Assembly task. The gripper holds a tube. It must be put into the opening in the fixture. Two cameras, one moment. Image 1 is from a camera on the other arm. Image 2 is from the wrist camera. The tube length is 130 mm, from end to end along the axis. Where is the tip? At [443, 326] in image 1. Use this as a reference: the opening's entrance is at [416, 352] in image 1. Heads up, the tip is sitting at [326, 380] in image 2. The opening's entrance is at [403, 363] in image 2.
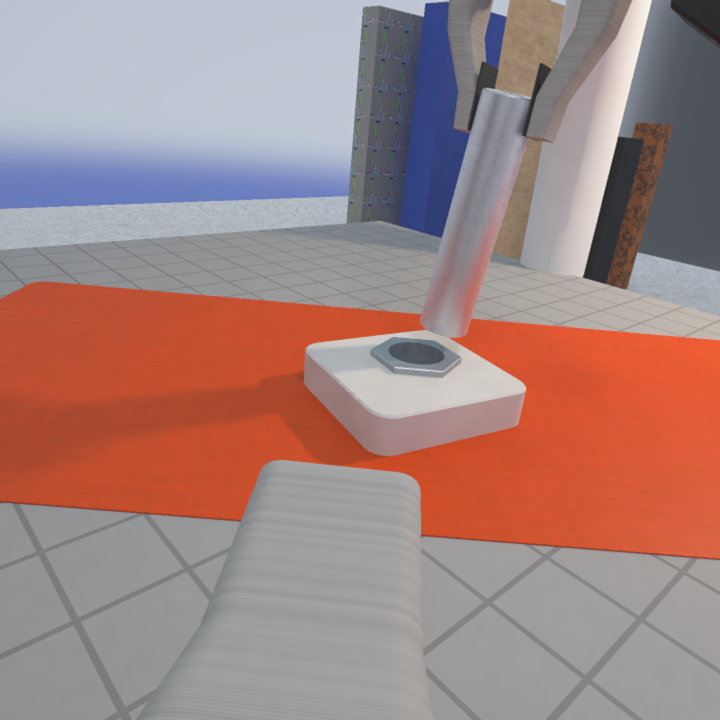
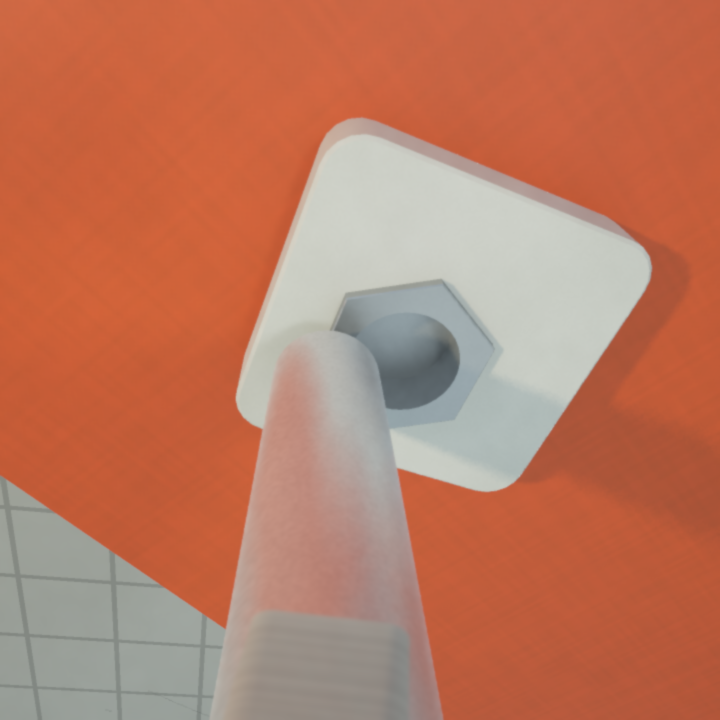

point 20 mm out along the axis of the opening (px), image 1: [420, 320]
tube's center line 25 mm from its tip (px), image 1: [454, 288]
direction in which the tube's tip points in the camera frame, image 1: [-0.19, 0.86, 0.48]
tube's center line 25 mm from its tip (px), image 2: [326, 424]
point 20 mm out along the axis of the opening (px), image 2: [410, 402]
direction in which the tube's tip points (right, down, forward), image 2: [-0.05, -0.39, 0.92]
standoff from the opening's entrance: 12.5 mm
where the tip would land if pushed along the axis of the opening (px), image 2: [326, 357]
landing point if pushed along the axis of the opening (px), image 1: [440, 345]
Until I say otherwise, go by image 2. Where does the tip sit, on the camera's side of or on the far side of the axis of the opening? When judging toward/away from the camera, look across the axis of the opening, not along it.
camera's side
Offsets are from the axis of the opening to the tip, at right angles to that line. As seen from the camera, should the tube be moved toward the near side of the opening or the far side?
far
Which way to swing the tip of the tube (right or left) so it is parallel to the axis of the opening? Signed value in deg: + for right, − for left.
+1
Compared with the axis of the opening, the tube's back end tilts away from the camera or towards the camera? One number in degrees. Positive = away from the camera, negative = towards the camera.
-8
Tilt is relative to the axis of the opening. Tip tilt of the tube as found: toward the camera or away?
As found, the tip is tilted 8° away from the camera.
